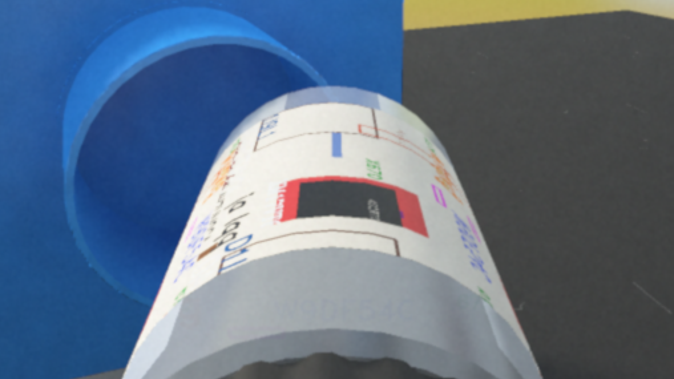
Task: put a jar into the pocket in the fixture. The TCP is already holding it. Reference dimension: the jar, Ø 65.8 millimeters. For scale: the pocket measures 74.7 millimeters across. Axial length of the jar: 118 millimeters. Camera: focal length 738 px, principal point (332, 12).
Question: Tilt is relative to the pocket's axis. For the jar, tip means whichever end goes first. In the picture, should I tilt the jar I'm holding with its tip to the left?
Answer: Yes
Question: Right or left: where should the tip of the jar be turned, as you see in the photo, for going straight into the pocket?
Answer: left
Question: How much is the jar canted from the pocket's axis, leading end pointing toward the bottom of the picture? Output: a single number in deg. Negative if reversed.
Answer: -1
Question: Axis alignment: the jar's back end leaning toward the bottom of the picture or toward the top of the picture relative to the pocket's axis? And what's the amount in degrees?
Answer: 1° down
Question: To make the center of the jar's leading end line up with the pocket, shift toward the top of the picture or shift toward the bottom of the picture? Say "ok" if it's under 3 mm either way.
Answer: up
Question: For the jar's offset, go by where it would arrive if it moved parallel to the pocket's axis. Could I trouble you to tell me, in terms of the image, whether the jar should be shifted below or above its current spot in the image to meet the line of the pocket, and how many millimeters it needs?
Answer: Above, 4 mm
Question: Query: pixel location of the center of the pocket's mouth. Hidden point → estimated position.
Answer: (218, 178)
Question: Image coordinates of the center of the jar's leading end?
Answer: (332, 205)
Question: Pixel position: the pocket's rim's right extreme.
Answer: (345, 160)
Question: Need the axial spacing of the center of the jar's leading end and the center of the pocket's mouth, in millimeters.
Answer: 19
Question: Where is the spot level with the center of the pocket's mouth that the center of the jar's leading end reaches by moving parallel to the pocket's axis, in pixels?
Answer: (309, 178)
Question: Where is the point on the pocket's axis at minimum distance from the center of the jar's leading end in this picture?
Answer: (233, 206)
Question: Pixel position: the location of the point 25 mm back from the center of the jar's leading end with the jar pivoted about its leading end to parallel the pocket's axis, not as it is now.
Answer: (369, 249)
